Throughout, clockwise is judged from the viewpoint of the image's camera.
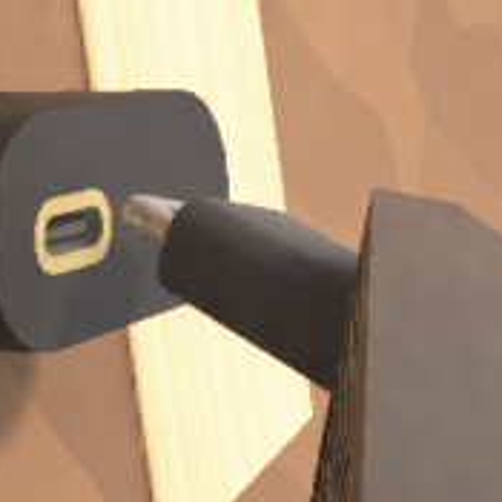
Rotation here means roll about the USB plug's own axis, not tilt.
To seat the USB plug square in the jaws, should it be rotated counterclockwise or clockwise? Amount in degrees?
counterclockwise, 10.7 degrees
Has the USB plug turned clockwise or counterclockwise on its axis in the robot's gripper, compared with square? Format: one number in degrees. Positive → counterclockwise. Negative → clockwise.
-10.7
